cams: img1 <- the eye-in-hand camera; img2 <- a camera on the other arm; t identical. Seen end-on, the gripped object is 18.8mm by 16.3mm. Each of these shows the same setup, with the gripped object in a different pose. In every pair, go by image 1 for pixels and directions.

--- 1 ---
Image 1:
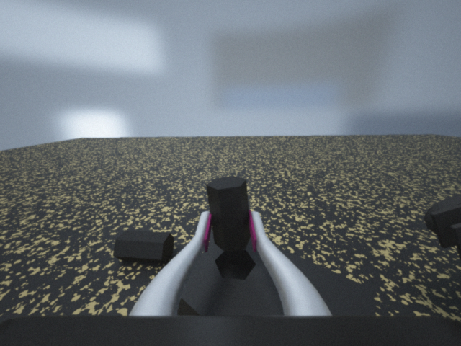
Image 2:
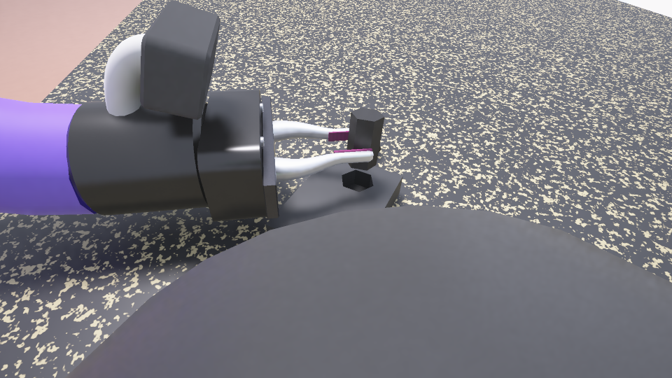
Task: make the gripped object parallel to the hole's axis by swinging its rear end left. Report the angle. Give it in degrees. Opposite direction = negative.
-5

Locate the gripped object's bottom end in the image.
[232, 239]

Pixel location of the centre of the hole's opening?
[235, 262]

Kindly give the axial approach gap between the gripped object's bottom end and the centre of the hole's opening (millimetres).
13.3

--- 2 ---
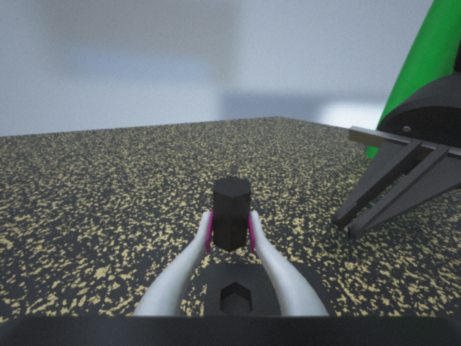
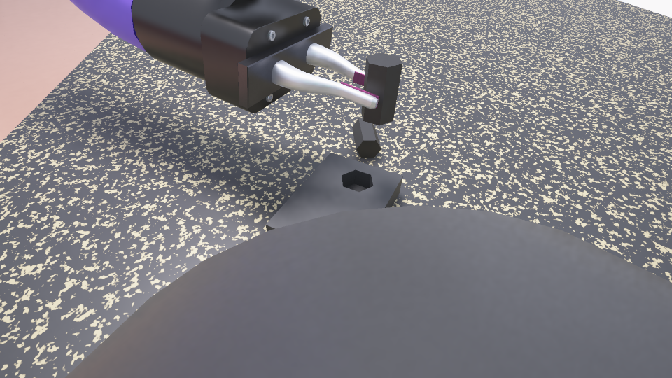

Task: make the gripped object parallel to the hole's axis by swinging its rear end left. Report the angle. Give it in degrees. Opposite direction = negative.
0

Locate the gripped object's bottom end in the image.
[229, 237]

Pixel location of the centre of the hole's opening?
[235, 299]

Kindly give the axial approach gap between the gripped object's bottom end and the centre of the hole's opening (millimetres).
44.2

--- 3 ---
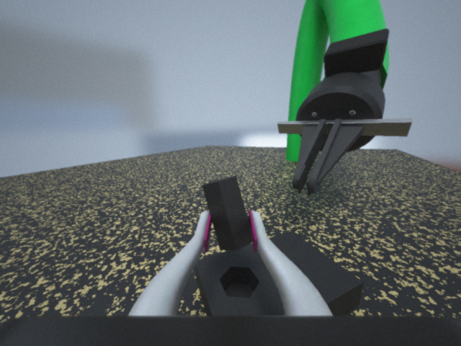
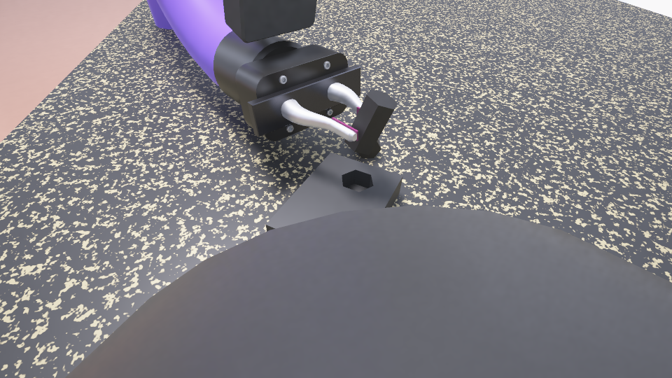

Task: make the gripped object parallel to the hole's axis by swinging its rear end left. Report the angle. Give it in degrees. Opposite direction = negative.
-14

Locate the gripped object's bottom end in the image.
[236, 241]

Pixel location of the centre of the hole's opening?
[239, 280]

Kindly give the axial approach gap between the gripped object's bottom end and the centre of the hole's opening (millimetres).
25.6
